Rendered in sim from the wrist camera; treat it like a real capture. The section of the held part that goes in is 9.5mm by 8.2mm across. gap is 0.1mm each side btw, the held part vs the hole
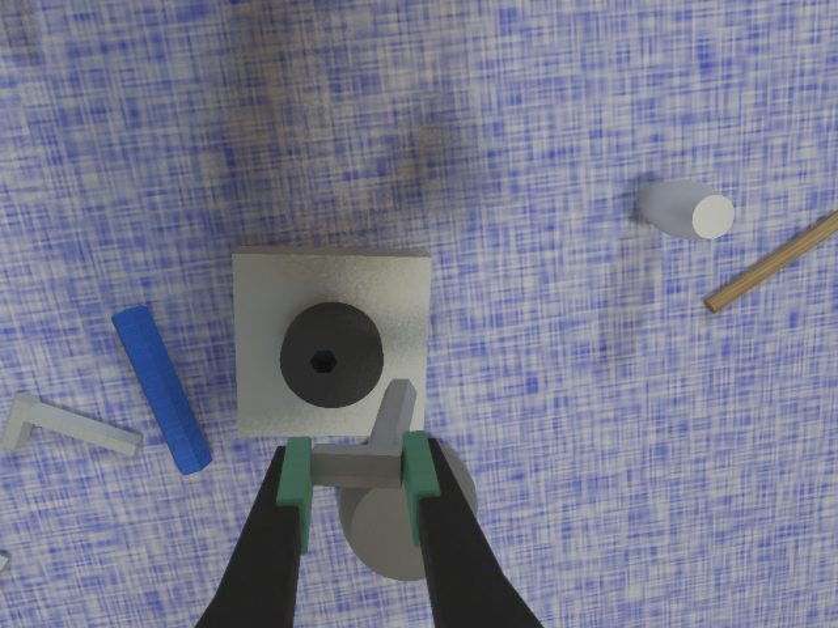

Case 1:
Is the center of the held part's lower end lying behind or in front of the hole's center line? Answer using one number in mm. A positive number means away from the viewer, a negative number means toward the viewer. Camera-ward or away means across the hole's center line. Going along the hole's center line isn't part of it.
-6

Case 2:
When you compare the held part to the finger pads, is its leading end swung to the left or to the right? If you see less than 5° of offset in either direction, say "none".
Right

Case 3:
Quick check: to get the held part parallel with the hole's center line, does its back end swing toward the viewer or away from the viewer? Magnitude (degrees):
0°

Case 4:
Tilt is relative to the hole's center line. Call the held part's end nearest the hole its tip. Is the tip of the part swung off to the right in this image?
Yes.

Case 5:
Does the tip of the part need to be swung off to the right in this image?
No.

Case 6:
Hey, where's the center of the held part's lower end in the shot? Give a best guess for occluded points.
x=401, y=391

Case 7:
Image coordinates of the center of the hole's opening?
x=323, y=361

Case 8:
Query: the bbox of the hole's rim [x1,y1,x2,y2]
[310, 350, 336, 373]

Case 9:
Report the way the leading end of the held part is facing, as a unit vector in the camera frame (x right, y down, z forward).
[0.08, -0.27, 0.96]

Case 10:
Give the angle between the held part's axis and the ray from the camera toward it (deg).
23°

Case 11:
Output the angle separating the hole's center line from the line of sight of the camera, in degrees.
20°

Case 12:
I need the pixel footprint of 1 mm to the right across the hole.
2.9

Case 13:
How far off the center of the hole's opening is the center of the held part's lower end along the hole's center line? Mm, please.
45 mm

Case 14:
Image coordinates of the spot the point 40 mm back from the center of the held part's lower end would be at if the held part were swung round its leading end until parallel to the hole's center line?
x=414, y=458

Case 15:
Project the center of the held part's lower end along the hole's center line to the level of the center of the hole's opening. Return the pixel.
x=391, y=342

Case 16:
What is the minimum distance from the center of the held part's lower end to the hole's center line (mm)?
25 mm
